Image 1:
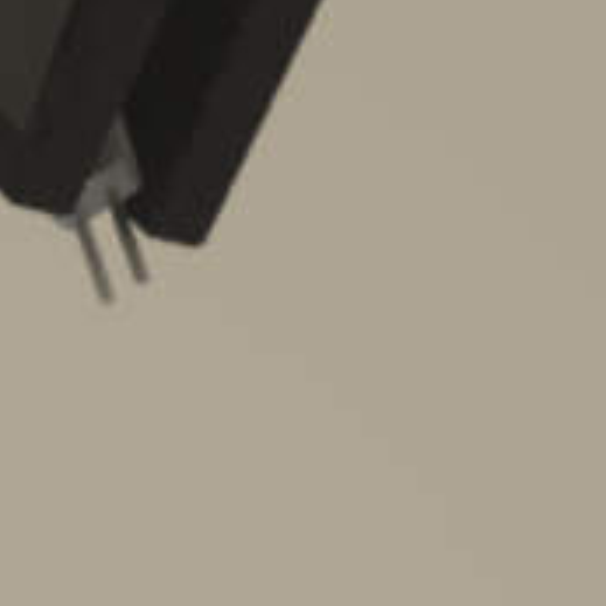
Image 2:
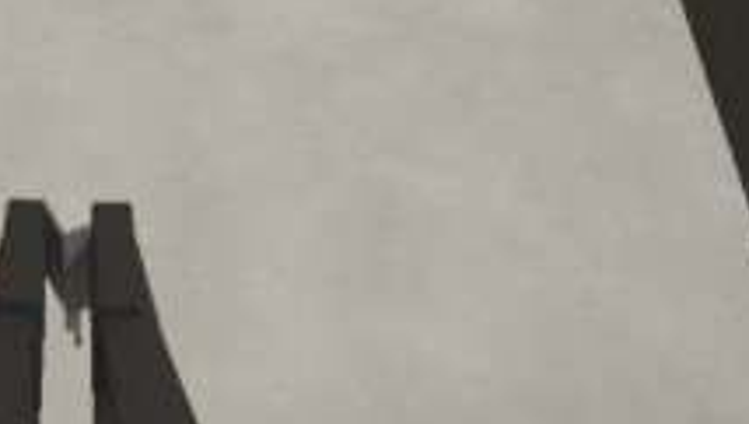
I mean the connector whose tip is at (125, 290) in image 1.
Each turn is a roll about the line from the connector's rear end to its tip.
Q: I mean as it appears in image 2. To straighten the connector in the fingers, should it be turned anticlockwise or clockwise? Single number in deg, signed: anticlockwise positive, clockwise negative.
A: -26
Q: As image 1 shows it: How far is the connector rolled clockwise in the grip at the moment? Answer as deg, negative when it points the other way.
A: 26
